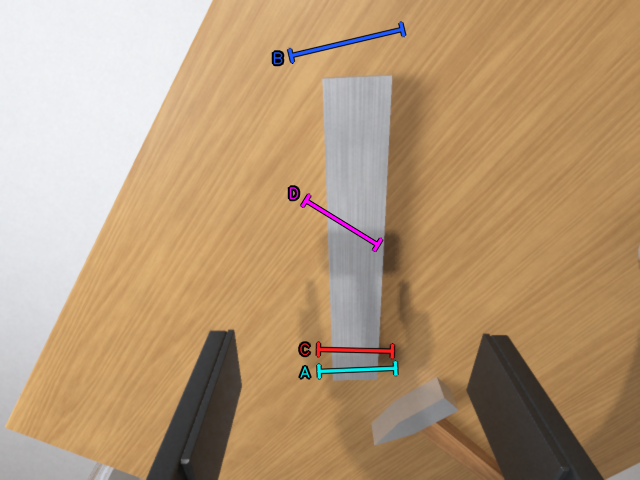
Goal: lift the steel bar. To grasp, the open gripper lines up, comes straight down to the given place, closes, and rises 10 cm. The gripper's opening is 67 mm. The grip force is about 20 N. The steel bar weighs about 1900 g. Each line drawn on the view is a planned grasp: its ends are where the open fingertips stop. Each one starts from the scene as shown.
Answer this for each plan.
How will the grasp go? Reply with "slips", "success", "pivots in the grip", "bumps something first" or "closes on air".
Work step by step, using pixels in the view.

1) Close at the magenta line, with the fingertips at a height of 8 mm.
Open fingertips: [305, 200] and [377, 244]
Way in: a finger hits the steel bar at [372, 264].
Answer: bumps something first

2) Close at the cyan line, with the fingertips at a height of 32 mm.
Open fingertips: [319, 371] and [395, 368]
Way in: clear.
Between the pads: nothing. They close 8 mm short of it.
Answer: closes on air
